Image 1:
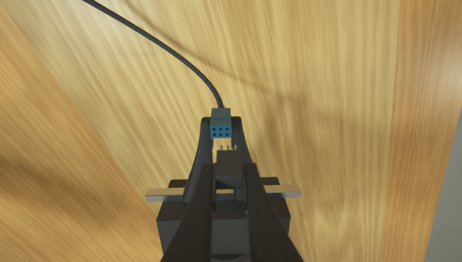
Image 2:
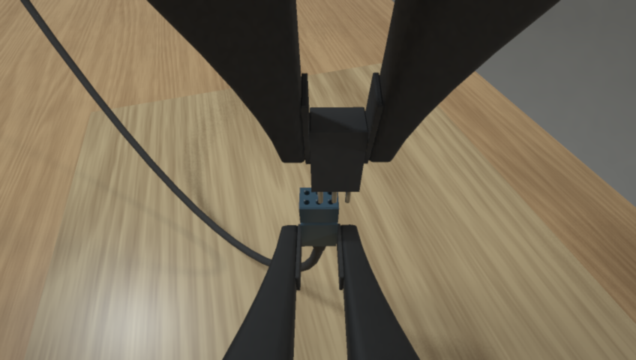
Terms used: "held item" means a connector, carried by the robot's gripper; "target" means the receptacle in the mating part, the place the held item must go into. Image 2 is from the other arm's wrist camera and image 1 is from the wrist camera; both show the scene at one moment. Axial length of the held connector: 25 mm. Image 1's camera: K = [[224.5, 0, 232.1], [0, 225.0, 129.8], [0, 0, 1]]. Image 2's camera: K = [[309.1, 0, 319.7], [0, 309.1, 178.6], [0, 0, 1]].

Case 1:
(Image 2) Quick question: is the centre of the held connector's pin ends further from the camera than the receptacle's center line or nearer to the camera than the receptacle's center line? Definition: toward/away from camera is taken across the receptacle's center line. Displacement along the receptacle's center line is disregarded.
Nearer
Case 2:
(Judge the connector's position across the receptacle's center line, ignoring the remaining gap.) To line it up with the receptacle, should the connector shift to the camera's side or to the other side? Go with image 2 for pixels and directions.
the other side
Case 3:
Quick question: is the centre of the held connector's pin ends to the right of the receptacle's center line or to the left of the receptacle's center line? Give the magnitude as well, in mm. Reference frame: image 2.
4 mm right
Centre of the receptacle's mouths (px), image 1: [220, 132]
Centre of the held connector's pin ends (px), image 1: [228, 148]
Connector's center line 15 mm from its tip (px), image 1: [228, 167]
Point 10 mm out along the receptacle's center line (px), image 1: [220, 142]
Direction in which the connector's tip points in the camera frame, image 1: [-0.03, -0.50, 0.86]
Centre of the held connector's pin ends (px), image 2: [333, 195]
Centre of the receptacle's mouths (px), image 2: [318, 197]
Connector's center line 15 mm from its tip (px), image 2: [336, 155]
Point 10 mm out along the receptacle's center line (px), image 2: [318, 174]
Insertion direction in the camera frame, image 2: [0.00, 0.65, 0.76]
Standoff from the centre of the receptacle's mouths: 8 mm
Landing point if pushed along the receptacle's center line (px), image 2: [332, 212]
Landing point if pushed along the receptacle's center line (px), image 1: [228, 140]
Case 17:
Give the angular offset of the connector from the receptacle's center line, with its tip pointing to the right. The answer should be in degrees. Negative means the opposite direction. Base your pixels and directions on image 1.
0
